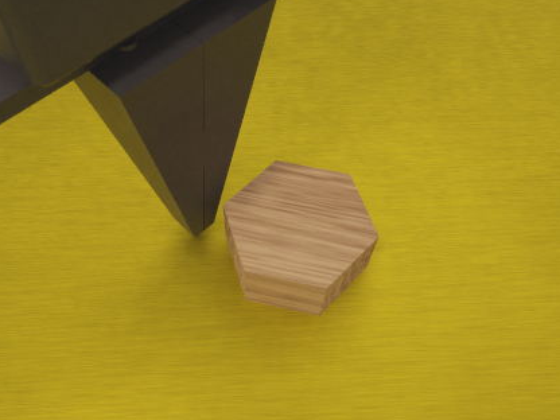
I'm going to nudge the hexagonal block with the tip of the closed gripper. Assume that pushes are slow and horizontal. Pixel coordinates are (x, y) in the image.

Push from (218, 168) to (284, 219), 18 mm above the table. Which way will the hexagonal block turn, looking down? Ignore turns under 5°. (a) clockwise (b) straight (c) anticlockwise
b
